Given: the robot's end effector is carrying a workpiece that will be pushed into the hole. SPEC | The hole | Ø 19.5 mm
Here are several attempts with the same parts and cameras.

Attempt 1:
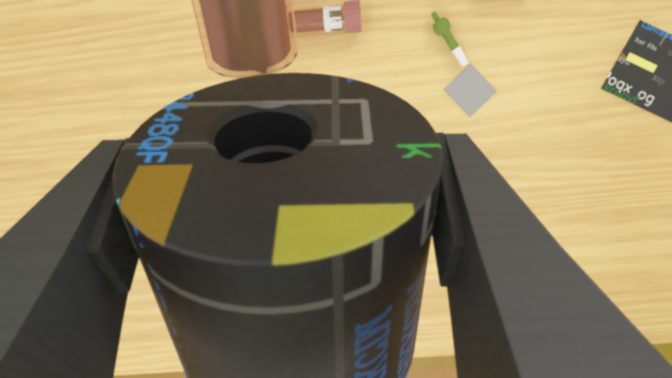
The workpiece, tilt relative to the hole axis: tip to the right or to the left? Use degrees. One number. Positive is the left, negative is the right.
-2.4
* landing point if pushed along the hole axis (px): (260, 114)
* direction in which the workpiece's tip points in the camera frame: [0.07, 0.80, 0.60]

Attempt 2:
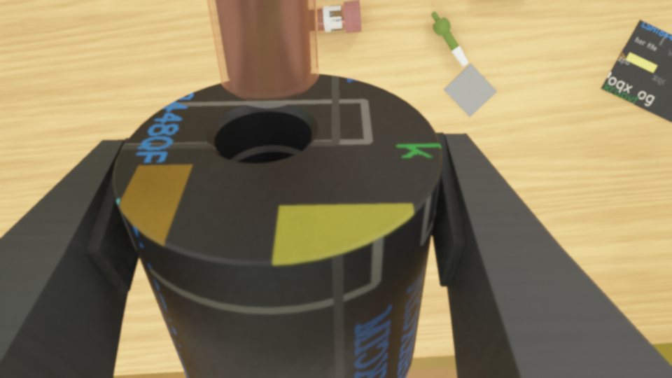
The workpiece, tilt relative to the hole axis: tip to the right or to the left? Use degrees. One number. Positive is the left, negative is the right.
0.3
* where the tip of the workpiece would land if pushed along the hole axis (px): (276, 132)
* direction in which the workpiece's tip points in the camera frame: [0.01, 0.78, 0.63]

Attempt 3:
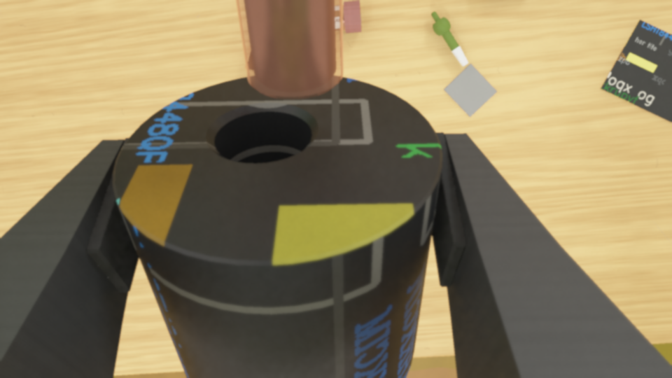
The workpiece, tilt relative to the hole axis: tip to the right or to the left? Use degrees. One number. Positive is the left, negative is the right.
-0.5
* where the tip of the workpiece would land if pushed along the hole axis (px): (299, 127)
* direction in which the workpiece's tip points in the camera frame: [0.02, 0.77, 0.63]

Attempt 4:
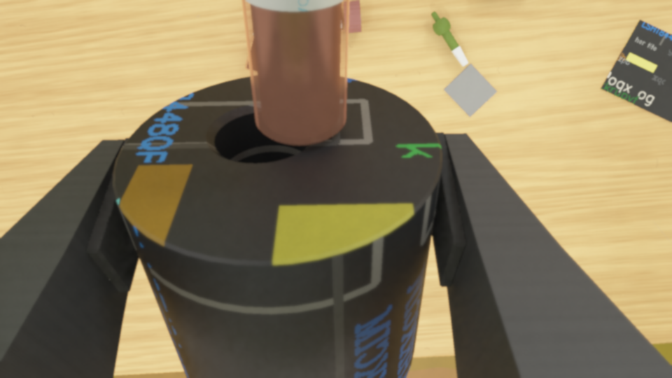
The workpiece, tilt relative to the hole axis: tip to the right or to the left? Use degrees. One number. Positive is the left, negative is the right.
1.3
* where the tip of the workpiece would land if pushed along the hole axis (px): (301, 127)
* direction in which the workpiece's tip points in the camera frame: [-0.01, 0.75, 0.66]

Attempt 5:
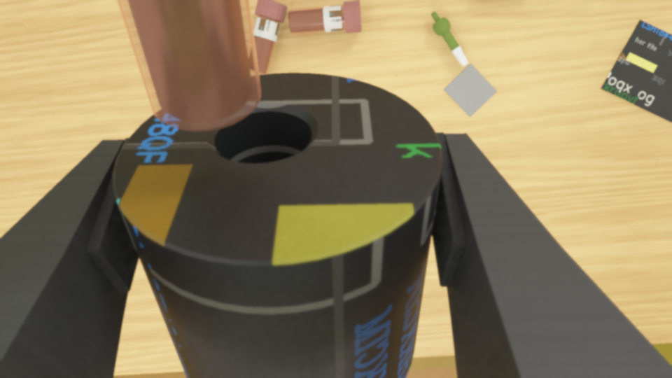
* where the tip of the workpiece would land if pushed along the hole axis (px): (220, 163)
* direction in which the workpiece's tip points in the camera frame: [0.01, 0.72, 0.69]
